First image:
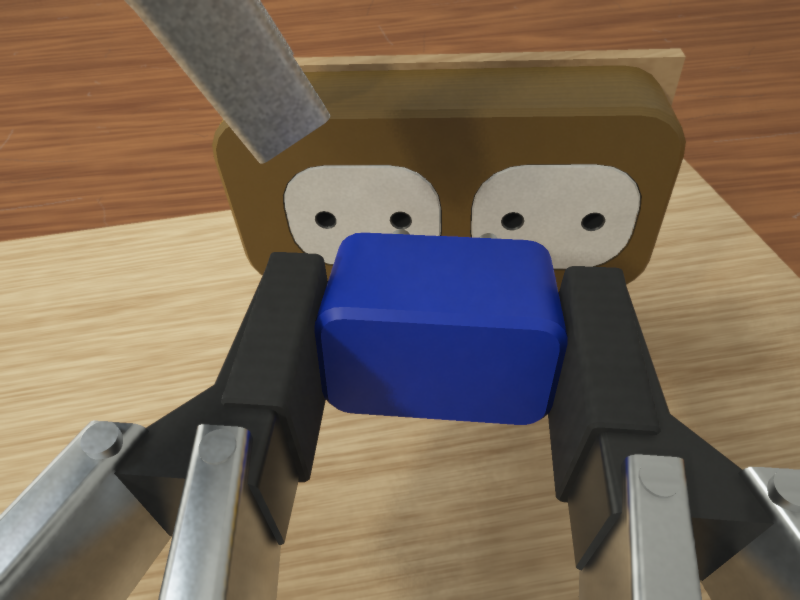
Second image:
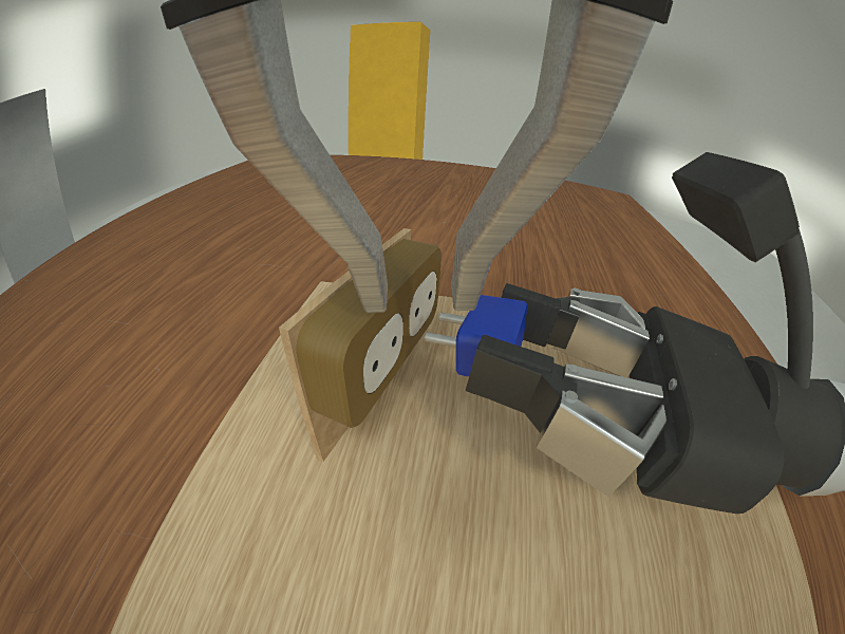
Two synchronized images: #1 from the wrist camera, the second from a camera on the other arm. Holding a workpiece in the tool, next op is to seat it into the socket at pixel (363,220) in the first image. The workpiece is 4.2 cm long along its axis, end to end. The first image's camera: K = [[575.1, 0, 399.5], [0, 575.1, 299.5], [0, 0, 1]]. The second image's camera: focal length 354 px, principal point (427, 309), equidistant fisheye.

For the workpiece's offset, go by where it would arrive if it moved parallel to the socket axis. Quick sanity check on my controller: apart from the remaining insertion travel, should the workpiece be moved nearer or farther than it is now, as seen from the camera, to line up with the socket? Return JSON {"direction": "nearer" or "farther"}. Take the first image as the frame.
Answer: {"direction": "farther"}

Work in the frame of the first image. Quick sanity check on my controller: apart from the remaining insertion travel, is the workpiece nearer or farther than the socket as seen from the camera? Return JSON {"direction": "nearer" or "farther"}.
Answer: {"direction": "nearer"}

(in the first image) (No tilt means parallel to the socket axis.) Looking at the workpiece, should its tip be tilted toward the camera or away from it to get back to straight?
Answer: toward

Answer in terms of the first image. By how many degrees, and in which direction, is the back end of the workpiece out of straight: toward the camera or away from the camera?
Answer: 7°, toward the camera

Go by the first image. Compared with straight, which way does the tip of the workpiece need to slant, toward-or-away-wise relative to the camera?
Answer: Toward the camera

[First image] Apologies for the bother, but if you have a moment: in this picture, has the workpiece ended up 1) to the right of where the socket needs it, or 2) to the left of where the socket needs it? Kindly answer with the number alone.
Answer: 1

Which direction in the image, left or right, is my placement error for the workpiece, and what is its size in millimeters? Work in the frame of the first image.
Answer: Right, 19.4 mm

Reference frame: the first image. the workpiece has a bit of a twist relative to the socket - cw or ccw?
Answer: cw

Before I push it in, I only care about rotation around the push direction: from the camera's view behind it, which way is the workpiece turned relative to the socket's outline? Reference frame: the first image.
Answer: Clockwise

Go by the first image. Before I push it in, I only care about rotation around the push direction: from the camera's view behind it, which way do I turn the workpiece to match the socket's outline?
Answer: Counterclockwise
